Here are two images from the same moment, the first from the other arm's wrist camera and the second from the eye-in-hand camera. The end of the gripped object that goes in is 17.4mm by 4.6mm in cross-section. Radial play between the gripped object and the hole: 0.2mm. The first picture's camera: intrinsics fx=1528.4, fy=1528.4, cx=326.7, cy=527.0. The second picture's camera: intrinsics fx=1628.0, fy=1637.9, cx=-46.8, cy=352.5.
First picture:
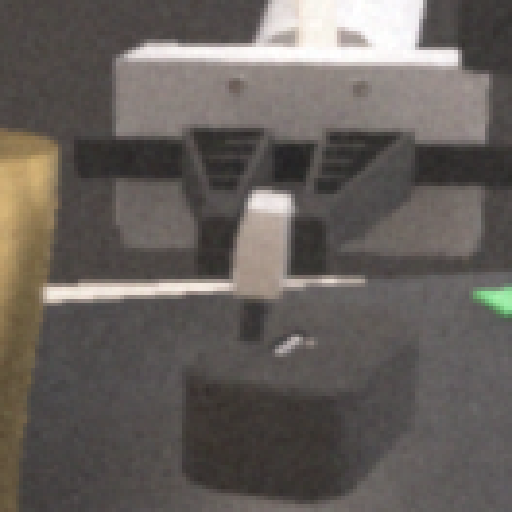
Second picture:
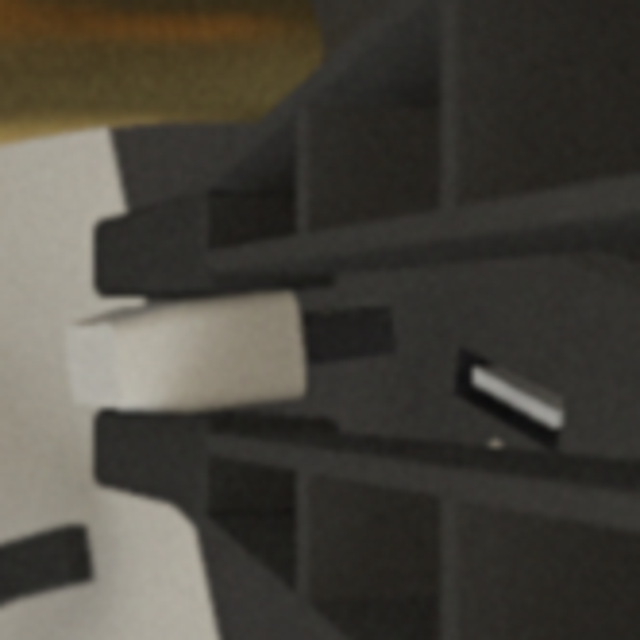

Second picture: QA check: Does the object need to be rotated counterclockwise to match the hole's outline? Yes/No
No
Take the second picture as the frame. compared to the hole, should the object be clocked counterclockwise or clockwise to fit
clockwise
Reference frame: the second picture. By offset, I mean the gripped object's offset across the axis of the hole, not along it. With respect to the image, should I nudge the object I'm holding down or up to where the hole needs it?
down
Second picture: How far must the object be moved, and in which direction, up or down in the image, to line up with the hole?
6.9 mm down
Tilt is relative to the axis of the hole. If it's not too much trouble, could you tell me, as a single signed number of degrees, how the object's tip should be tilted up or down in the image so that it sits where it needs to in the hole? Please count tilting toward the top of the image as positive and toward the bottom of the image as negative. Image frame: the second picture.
-5°
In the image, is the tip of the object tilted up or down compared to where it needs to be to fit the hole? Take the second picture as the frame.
up
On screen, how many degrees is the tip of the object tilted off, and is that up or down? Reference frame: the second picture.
5°, up
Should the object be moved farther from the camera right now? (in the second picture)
No
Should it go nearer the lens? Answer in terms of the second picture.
Yes
